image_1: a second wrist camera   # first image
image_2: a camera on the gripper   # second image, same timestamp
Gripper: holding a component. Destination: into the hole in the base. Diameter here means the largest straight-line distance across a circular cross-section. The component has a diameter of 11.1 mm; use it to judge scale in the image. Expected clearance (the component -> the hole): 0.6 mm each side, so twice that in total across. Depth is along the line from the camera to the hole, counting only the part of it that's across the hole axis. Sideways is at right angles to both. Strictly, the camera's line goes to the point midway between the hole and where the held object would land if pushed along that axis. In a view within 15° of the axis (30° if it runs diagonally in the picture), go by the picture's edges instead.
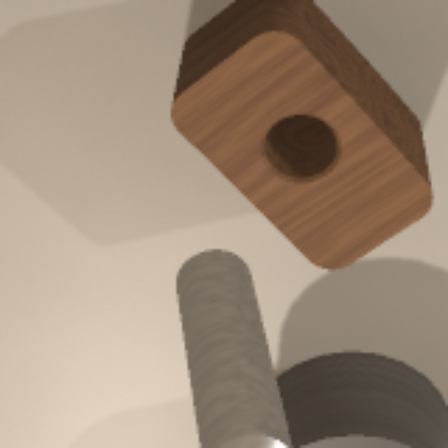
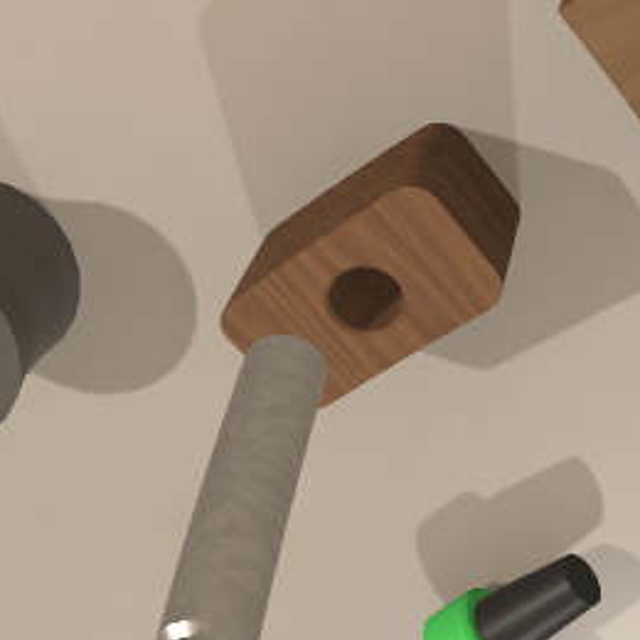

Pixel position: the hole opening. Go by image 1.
(300, 148)

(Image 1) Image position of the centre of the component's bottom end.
(213, 278)

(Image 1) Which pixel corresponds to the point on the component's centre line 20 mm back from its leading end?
(227, 352)

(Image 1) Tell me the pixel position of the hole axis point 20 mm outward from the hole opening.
(300, 204)

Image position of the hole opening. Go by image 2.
(365, 301)

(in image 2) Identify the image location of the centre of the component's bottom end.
(287, 360)

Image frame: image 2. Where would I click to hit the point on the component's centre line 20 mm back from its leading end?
(253, 471)

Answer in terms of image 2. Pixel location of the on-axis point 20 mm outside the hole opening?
(338, 368)

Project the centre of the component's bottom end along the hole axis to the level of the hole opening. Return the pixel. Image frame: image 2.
(348, 231)

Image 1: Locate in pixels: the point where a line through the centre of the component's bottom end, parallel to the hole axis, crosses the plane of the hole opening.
(224, 163)

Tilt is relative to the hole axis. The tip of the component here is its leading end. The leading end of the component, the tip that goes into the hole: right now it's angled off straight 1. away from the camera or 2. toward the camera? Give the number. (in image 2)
2

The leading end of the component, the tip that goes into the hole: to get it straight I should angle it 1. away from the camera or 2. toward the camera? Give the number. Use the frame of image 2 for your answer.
1

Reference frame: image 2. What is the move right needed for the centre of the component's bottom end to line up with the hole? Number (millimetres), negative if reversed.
+7.0

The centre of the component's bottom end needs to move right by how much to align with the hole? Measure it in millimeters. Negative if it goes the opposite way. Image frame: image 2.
+7.0

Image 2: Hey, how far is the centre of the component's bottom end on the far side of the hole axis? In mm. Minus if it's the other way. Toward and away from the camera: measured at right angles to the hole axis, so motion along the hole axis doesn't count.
-11.0

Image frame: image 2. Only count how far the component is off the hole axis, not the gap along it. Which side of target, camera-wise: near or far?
Near.

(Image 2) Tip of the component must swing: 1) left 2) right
2

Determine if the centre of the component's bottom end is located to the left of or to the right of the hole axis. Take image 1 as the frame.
left
